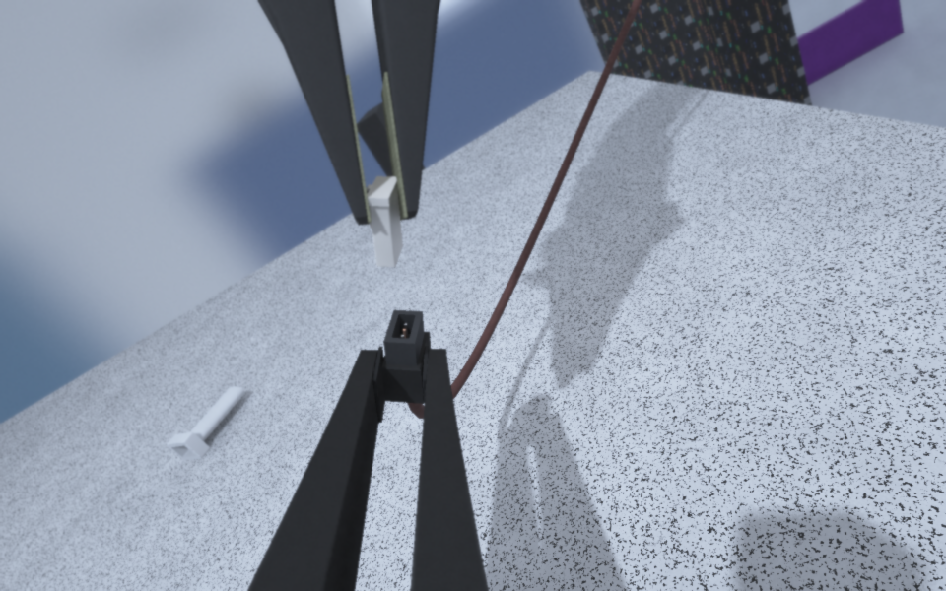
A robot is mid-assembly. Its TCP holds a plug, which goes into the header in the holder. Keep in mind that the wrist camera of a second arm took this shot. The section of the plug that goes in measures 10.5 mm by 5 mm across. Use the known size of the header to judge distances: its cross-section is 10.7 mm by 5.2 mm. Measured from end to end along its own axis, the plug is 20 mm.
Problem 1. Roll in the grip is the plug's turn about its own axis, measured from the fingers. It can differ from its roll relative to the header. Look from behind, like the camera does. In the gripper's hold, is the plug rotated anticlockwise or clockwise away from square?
It's rotated clockwise by 19 degrees.
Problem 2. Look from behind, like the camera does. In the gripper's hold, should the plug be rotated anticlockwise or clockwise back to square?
It should be rotated anticlockwise by 19 degrees.
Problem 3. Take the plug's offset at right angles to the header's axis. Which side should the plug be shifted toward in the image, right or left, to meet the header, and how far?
Right, 1.7 mm
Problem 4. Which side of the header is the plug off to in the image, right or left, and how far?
Left, 1.7 mm
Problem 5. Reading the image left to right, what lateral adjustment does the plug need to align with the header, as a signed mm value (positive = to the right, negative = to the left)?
+1.7 mm
